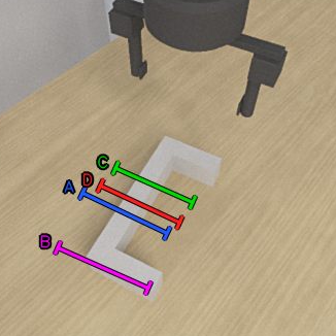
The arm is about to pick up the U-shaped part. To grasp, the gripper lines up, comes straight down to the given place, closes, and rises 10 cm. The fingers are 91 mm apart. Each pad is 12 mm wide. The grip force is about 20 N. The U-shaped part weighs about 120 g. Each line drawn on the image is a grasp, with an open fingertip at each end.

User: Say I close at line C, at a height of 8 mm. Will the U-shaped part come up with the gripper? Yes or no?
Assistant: Yes
